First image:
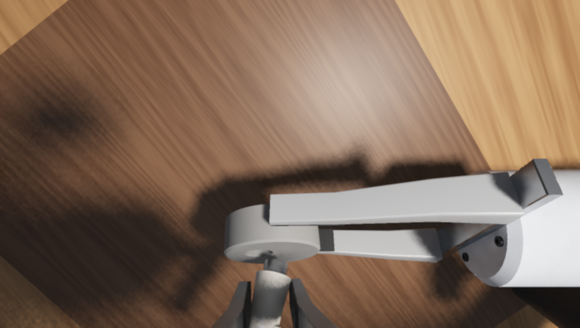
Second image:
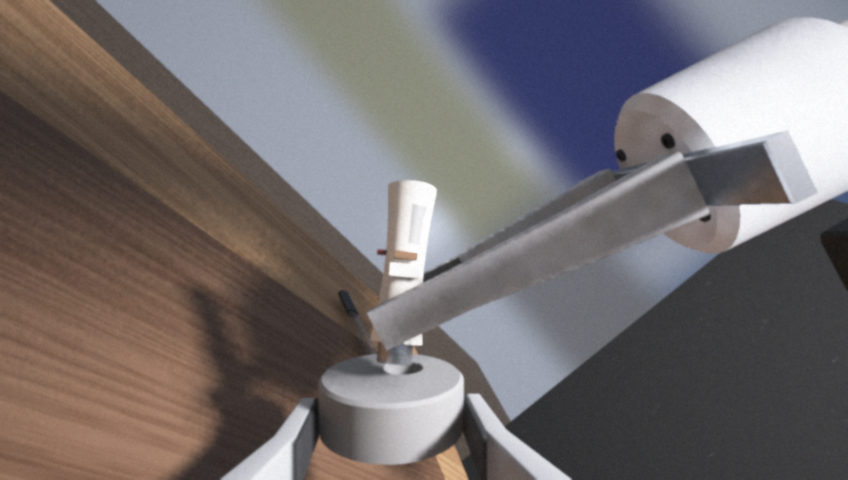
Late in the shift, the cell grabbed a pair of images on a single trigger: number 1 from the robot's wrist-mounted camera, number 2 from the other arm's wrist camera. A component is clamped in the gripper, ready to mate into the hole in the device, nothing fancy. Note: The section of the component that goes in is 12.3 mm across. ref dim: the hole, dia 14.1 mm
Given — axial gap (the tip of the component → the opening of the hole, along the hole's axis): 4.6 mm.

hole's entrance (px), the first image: (258, 253)
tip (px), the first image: (276, 262)
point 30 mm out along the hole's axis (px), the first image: (259, 318)
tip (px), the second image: (394, 363)
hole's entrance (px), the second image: (403, 367)
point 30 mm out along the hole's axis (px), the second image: (403, 286)
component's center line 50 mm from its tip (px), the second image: (408, 223)
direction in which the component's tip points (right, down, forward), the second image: [-0.09, 0.98, -0.19]
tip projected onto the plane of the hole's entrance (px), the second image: (393, 376)
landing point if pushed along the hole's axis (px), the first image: (276, 253)
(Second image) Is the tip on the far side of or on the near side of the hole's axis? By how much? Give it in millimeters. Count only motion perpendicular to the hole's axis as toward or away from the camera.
near side, 9 mm
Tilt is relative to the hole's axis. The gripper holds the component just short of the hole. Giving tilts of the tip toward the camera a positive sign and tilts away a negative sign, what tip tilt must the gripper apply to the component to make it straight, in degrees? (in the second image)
-14.3°
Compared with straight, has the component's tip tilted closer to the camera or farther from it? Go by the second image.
Closer to the camera.
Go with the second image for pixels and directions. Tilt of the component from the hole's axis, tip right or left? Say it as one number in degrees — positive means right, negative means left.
-5.9
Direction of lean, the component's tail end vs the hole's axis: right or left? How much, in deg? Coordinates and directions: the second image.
right, 5.9 deg
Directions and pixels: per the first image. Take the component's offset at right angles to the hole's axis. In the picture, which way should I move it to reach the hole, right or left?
left
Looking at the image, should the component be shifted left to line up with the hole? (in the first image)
Yes
